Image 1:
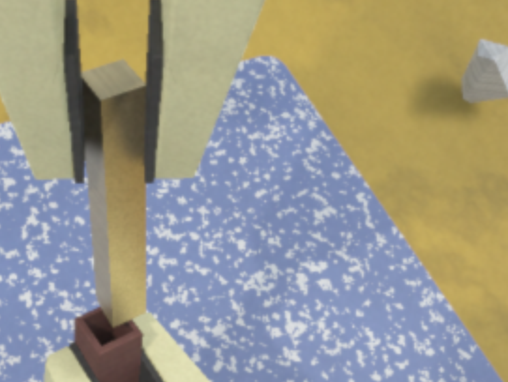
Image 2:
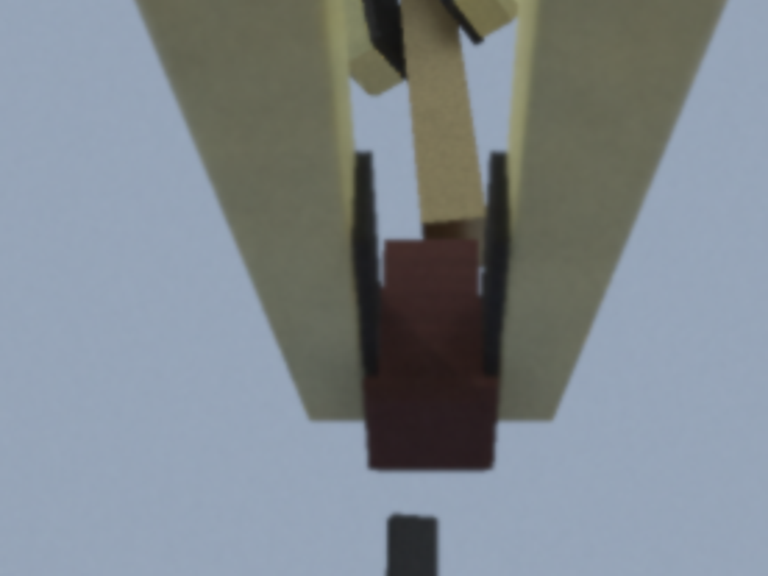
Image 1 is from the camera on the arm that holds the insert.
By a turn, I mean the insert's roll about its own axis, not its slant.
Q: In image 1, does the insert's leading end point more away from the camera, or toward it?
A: Away
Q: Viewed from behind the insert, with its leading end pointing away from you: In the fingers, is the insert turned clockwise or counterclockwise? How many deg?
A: Counterclockwise, 26 degrees
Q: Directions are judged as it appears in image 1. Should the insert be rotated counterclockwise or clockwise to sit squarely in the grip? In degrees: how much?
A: Clockwise, 26 degrees
